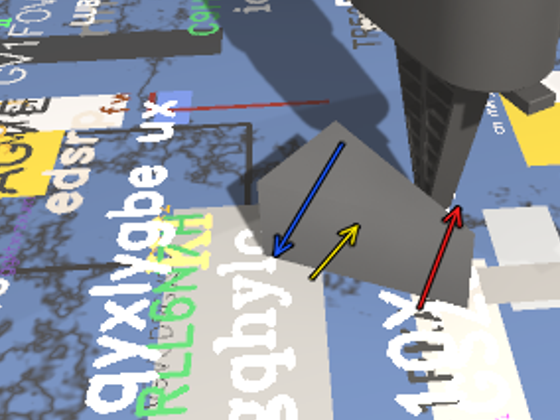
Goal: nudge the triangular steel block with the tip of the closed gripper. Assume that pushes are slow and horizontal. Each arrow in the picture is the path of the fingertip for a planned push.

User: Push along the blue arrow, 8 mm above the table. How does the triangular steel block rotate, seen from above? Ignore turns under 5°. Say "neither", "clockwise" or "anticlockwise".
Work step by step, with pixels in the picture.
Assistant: The push goes from (341, 144) to (276, 254).
In the picture, it goes mostly down.
The center of mass is at (352, 213). Projected to the push's height, it's at (352, 235).
The push's line passes left of the center of mass.
Pushing down, left of the center of mass, turns it counterclockwise.
Answer: anticlockwise
